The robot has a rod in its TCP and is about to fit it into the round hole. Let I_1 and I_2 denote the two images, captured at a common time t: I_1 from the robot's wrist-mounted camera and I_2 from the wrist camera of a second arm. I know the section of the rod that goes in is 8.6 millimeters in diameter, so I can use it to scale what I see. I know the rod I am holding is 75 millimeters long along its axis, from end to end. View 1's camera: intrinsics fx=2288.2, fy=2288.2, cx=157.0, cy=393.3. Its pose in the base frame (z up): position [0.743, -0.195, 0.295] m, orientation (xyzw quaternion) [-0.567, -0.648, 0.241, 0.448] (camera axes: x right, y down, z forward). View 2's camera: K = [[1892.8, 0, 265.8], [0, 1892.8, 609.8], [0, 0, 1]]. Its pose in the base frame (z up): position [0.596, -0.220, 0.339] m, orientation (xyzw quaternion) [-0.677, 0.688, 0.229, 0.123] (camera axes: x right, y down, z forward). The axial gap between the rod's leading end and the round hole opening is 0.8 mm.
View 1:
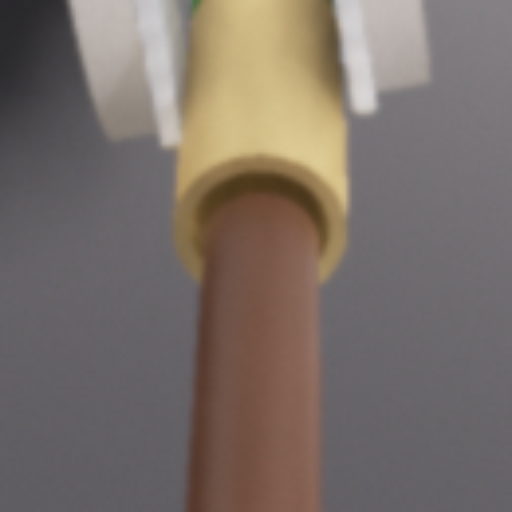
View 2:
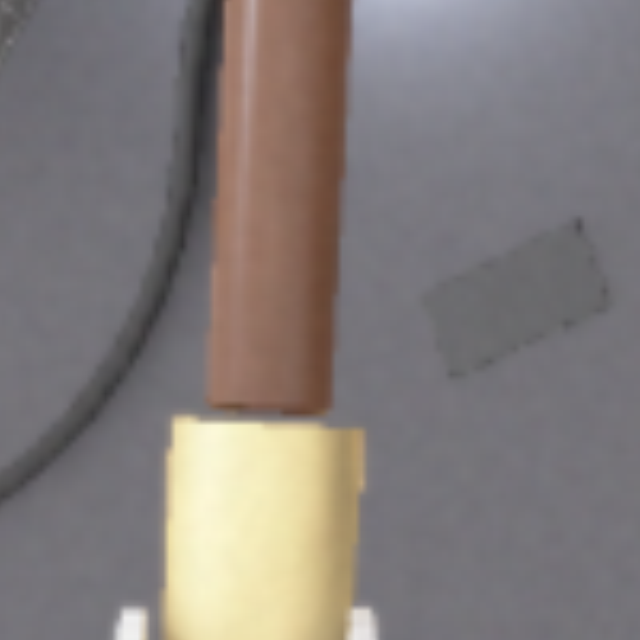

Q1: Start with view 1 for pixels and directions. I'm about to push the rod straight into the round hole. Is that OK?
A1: Yes. It's lined up and straight, so push it straight in.

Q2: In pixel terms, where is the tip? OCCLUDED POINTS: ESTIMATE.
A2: (260, 240)

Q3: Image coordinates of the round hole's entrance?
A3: (259, 231)

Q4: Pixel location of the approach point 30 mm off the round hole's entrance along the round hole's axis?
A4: (253, 470)

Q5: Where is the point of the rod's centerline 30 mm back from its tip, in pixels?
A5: (254, 482)

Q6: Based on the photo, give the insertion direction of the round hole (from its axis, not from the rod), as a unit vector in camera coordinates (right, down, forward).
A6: [0.05, -0.57, 0.82]

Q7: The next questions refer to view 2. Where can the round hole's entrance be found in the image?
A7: (267, 424)

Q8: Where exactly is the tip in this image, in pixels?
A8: (268, 413)

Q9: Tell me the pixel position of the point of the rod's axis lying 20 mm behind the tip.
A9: (283, 117)

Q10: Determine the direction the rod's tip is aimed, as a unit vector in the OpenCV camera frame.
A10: [-0.05, 0.99, 0.10]

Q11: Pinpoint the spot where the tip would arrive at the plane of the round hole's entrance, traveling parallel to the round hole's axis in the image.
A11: (267, 424)

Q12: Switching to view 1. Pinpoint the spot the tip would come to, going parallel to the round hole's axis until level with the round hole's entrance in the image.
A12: (260, 234)
